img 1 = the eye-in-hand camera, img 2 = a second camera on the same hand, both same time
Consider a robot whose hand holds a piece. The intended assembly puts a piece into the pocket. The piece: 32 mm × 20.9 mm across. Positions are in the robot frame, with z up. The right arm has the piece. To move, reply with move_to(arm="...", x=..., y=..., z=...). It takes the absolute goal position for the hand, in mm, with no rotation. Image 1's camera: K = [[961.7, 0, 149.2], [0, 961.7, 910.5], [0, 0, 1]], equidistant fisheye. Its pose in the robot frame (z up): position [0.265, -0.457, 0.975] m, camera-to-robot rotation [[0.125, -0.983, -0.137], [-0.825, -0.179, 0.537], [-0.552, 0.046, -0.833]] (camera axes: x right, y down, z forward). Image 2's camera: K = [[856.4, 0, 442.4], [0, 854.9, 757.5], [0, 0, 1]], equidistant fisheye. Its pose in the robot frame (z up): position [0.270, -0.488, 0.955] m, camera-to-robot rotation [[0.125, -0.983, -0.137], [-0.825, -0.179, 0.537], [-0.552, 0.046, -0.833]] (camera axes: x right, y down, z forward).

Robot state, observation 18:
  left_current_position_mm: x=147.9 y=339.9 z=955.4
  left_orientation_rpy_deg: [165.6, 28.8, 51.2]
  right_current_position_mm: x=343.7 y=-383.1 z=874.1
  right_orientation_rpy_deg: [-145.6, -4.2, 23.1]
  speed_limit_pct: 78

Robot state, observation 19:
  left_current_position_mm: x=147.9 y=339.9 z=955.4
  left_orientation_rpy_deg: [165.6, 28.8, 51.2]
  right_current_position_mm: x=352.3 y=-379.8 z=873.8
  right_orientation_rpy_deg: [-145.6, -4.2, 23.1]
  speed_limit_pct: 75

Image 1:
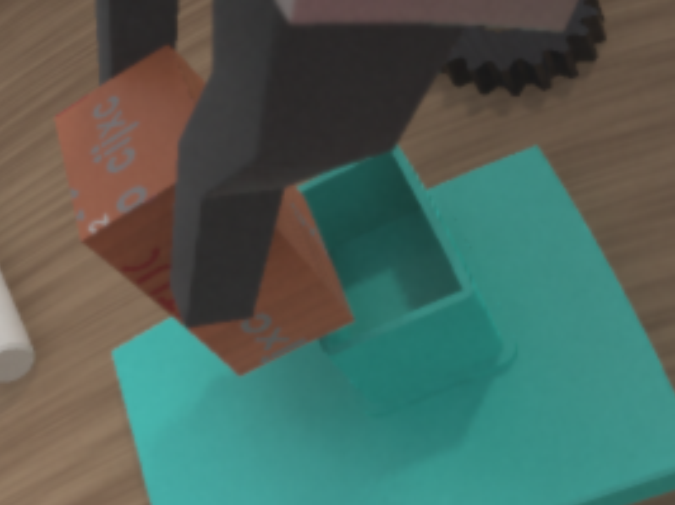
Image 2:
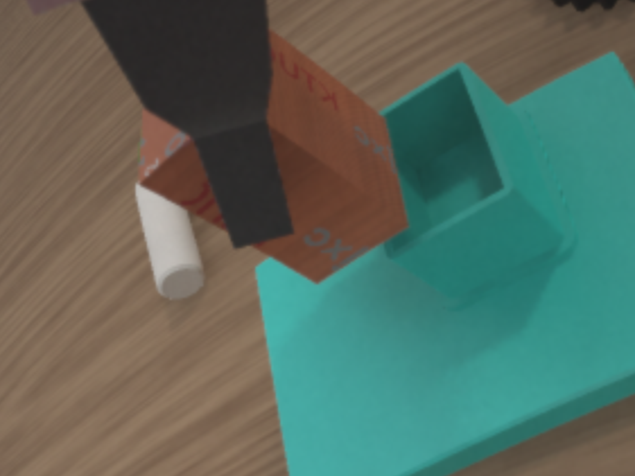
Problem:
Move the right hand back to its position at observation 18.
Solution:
move_to(arm="right", x=343.7, y=-383.1, z=874.1)
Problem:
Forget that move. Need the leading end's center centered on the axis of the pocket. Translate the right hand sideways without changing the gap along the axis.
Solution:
move_to(arm="right", x=359.0, y=-394.7, z=873.8)
